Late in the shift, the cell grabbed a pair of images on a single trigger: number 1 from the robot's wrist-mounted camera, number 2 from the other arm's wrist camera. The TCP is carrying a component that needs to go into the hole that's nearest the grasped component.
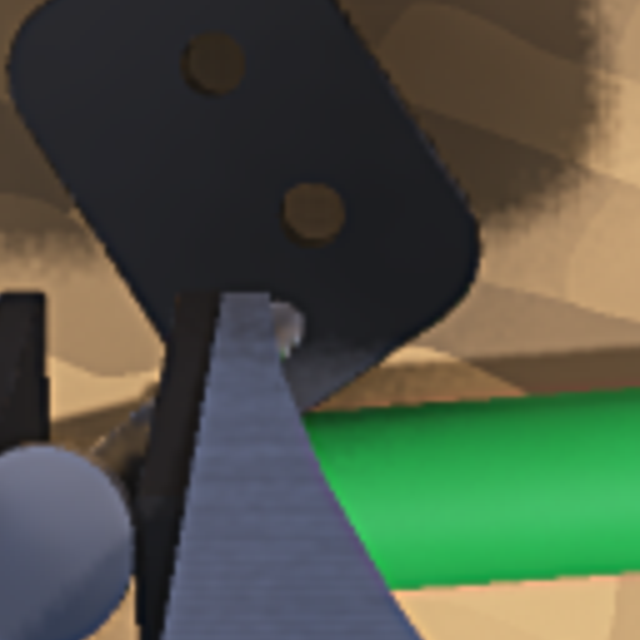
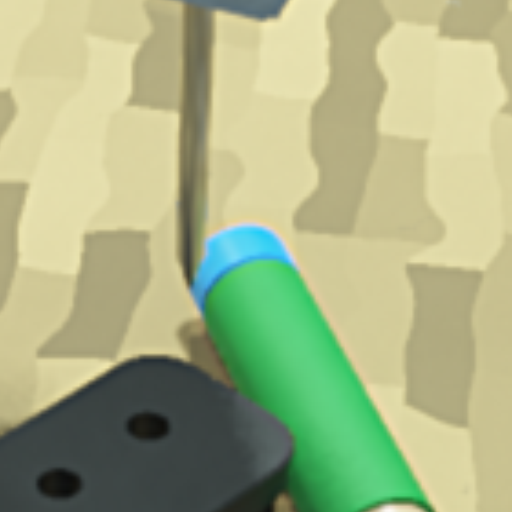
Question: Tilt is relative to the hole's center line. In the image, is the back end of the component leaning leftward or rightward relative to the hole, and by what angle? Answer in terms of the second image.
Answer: Leftward, 2°
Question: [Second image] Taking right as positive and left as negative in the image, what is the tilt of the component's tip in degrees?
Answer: 2°
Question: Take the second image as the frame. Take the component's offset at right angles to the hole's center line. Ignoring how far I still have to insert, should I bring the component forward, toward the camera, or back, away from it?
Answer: I should bring it forward.
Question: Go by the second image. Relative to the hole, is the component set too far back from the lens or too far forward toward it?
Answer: Too far back from the lens, 1.0 mm.
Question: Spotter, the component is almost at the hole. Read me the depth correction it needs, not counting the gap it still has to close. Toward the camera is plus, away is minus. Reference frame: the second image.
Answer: +1.0 mm
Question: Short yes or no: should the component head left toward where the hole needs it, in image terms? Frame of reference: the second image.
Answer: Yes
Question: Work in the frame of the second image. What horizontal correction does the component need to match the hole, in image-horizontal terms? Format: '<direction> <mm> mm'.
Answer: left 3.6 mm
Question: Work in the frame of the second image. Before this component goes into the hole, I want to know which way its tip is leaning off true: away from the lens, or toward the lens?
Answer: Away from the lens
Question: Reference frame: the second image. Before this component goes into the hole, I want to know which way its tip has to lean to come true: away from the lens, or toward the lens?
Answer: Toward the lens
